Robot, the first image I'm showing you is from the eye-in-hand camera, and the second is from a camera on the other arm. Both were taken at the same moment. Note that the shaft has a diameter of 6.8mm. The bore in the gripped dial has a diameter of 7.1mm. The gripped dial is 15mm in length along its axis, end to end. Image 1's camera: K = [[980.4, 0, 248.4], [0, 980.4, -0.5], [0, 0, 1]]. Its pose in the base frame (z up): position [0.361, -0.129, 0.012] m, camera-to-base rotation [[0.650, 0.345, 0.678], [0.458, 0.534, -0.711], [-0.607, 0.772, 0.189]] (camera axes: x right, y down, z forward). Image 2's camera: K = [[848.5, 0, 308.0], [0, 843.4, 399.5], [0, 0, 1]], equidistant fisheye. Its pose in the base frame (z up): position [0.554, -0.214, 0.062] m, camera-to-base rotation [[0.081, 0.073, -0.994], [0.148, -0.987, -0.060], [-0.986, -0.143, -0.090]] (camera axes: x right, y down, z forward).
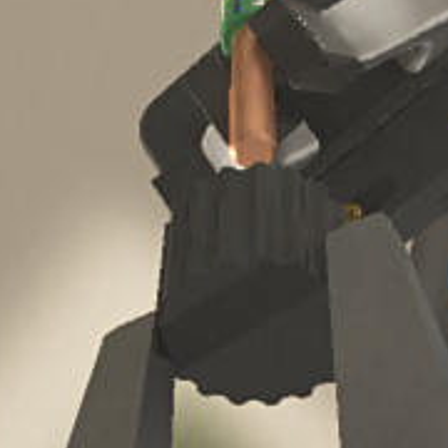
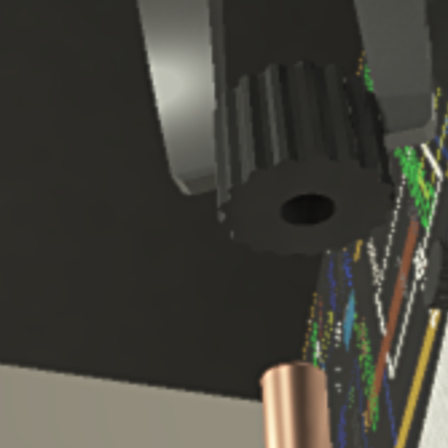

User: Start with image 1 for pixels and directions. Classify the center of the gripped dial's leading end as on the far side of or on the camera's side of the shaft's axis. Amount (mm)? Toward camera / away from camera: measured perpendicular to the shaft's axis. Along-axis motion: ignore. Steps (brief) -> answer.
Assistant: Image 1: leading end at [256, 236], shaft at [253, 153]
Image 2: leading end at [307, 210], shaft at [293, 372]
Let g be the gap along the axis, d the offset away from image 1's camera, and s the offset to the right in image 1
s ≈ 0.2 mm
In image 1 it looks 9.8 mm out along the axis: 0.56 g + 0.83 d = 9.8
In image 2 it looks 20.0 mm out along the axis: 0.91 g + 0.31 d + 0.28 s = 20.0
Solving: g = 23.2 mm, d = -3.9 mm
So: 3.9 mm to the camera's side
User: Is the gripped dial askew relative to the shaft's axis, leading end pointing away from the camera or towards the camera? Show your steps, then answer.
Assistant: If it were straight, the gripped dial would be seen about 39° from end-on
It's seen about 42° from end-on
Its rear end leans 42 - 39 = 3° away from the camera, so its leading end points towards the camera
So: towards
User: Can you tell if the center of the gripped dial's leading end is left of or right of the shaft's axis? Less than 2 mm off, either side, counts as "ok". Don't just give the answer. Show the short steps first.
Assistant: Leading end at [256, 236], shaft at [253, 153]
Gap along the axis ≈ 23.4 mm
Pushed straight on, it lands at [254, 128]
Its miss has a component of 1.6 px right
Scale that way ≈ 7.04 px/mm
Offset = 1.6 / 7.04 = 0.2 mm
So: ok
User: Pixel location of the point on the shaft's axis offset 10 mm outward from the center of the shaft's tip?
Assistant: [254, 196]
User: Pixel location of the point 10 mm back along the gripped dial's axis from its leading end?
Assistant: [257, 298]
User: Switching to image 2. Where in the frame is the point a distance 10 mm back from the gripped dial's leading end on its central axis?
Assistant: [299, 147]
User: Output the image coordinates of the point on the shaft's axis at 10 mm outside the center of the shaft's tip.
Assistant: [288, 292]
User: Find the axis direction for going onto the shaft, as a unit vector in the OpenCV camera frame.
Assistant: [0.06, 0.92, -0.39]
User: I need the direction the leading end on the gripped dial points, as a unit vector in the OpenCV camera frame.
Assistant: [0.10, 0.93, -0.36]
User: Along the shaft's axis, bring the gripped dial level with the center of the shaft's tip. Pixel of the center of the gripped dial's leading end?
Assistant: [320, 381]
